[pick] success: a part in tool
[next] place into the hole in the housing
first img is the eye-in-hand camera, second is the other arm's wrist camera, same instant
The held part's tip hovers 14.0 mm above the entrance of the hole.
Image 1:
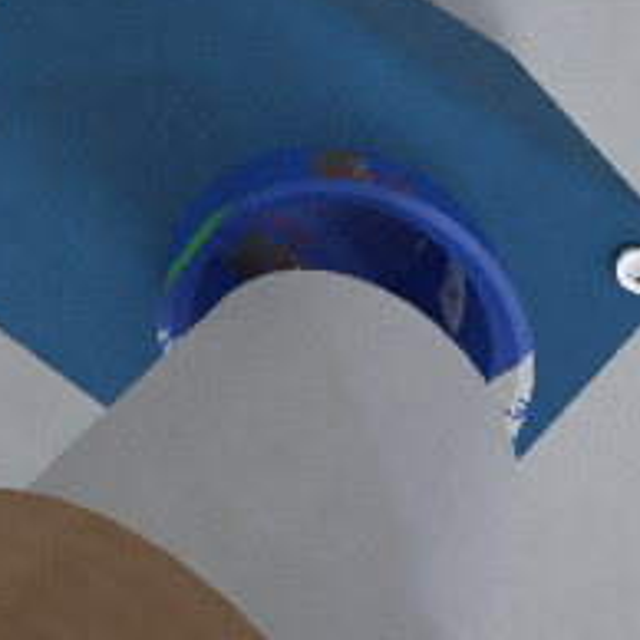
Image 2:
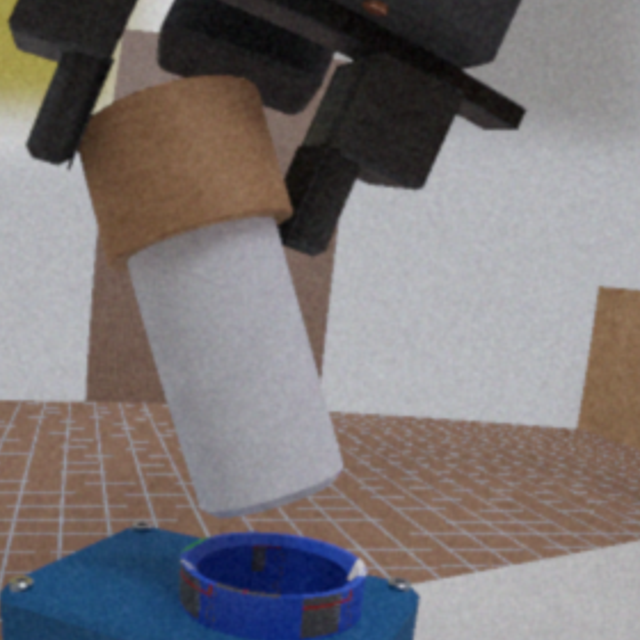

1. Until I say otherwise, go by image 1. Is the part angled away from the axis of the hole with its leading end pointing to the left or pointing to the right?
right
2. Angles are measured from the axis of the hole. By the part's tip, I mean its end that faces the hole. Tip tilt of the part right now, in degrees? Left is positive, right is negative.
-19°
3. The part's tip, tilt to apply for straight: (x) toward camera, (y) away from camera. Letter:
x
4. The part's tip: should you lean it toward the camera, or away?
toward
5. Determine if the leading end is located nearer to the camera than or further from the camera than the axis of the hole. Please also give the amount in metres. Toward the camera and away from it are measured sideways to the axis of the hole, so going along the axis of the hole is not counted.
0.0010 m nearer
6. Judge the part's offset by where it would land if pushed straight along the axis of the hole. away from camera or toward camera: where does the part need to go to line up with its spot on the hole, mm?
away from camera, 1.0 mm
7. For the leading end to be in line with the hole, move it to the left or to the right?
right
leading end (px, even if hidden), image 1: (344, 424)
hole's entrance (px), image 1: (338, 348)
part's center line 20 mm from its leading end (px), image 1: (279, 534)
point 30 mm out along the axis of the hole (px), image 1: (379, 566)
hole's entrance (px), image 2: (273, 561)
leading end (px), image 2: (274, 494)
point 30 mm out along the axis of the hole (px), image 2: (286, 417)
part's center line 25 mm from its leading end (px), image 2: (238, 375)
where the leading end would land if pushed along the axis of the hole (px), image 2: (268, 559)
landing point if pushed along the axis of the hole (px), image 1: (329, 340)
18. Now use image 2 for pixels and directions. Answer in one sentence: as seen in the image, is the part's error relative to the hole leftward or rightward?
Its error is leftward.
